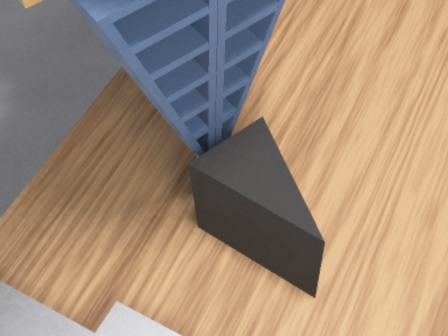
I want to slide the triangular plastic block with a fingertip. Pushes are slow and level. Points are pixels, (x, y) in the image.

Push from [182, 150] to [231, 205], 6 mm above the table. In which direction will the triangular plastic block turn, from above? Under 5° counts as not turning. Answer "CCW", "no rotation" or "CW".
no rotation
